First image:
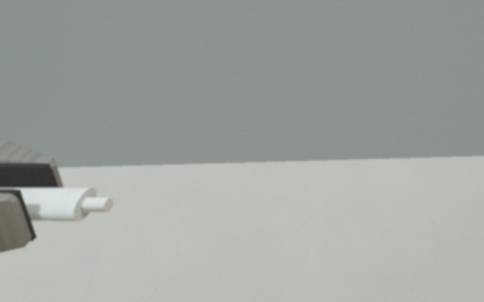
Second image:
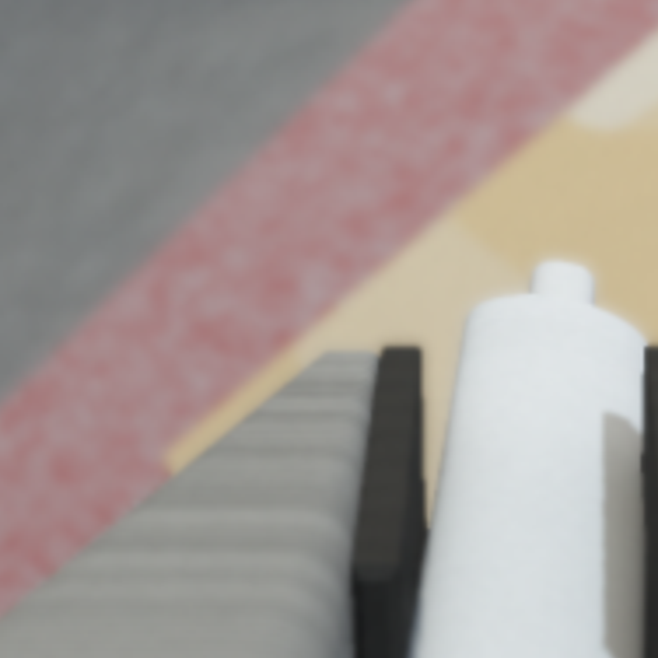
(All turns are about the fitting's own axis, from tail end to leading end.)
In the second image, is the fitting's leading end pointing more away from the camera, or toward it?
Away
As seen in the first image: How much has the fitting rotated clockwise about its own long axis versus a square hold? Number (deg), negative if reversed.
-11
